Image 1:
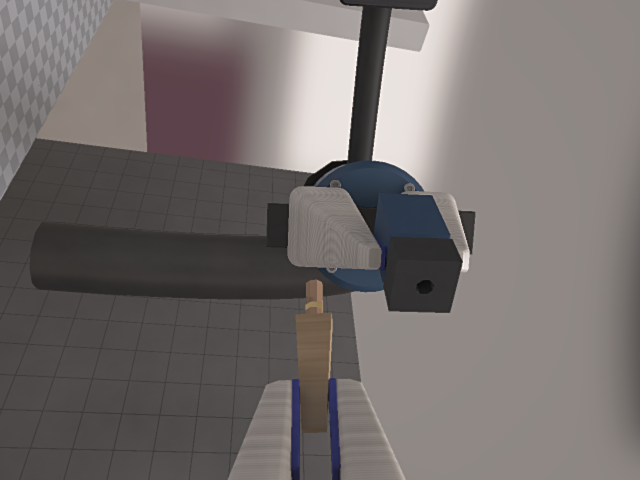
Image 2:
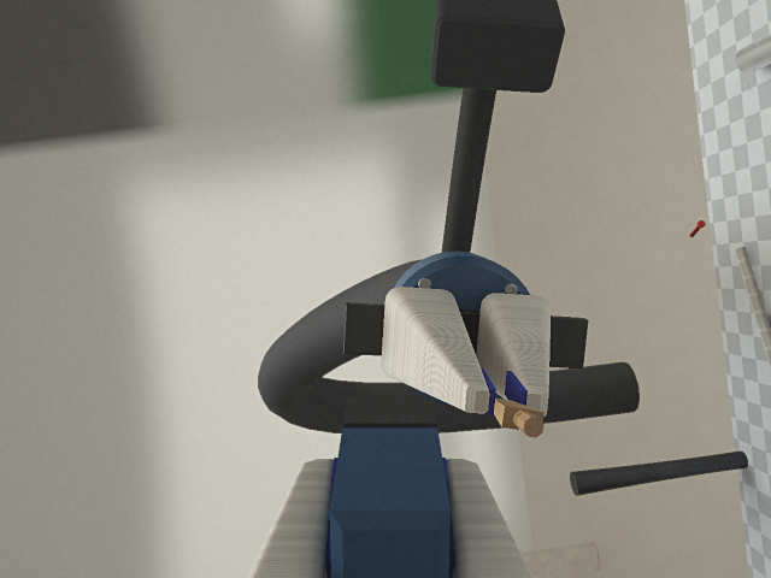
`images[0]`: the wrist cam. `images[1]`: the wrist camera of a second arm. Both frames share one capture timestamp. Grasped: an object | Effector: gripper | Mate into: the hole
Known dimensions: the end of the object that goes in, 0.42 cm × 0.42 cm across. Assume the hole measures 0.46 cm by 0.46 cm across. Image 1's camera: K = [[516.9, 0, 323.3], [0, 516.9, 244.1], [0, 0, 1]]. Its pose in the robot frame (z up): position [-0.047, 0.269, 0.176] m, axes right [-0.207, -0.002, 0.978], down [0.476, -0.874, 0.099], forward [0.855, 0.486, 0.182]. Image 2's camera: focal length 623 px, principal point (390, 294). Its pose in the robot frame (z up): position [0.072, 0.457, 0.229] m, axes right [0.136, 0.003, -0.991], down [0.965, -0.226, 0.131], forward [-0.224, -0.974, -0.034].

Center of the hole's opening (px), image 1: (424, 287)
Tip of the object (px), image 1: (314, 284)
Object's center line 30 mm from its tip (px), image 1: (314, 394)
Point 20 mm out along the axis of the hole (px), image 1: (441, 339)
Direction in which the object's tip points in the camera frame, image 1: [-0.01, -0.77, 0.63]
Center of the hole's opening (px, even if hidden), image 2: (390, 435)
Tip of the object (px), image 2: (533, 427)
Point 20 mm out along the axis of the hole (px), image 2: (390, 394)
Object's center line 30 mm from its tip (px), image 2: (506, 408)
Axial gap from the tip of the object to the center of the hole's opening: 1.6 mm
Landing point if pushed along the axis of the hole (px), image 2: (535, 430)
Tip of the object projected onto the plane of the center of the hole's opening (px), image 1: (314, 280)
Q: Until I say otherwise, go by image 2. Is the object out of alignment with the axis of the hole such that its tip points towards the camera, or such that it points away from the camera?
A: Towards
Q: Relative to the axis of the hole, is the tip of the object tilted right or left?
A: Right
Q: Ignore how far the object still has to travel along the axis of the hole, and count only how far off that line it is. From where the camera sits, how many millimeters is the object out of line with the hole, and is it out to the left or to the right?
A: 29.1 mm, to the right
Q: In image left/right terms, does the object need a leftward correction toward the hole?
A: Yes
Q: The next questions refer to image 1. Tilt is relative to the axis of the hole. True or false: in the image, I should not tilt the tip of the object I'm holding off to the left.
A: False
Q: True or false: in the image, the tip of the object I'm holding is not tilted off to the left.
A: True
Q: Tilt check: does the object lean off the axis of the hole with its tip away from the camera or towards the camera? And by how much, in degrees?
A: Towards, 18°
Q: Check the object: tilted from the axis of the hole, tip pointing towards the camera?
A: Yes
